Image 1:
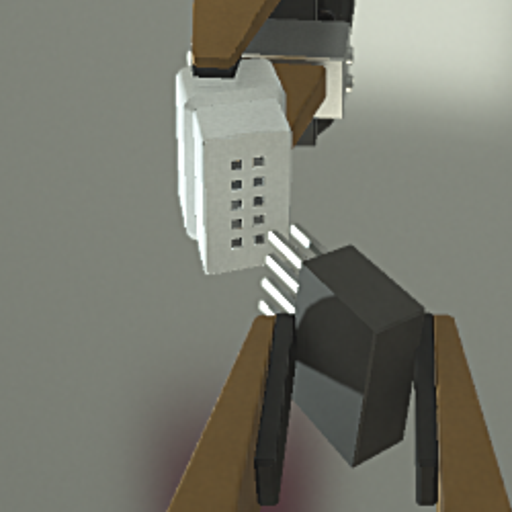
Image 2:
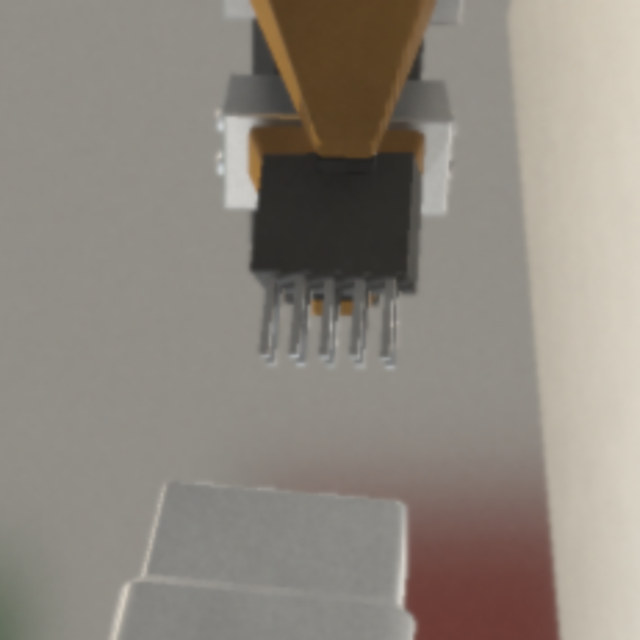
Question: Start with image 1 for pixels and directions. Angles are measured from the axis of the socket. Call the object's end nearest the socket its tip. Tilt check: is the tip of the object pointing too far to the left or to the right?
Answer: left
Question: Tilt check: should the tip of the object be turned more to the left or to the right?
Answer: right
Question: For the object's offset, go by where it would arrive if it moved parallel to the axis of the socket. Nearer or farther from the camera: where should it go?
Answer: farther
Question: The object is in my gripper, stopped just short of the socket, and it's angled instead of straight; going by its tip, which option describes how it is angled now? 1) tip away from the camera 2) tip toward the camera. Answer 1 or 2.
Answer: 2
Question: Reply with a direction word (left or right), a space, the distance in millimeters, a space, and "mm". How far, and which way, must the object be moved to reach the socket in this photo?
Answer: left 0.9 mm
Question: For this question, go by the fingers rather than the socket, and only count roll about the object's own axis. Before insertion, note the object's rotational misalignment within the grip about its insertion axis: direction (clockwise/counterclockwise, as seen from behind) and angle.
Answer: Clockwise, 10°
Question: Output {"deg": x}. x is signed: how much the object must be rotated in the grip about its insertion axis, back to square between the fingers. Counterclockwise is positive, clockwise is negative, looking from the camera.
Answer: {"deg": 10}
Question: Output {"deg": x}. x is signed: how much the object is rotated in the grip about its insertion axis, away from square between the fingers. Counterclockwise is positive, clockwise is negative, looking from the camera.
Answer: {"deg": -10}
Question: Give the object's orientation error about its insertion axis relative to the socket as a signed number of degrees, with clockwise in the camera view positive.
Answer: 7°
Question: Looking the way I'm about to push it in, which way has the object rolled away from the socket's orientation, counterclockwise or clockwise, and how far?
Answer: Clockwise, 7°.
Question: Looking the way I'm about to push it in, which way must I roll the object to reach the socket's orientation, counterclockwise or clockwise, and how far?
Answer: Counterclockwise, 7°.
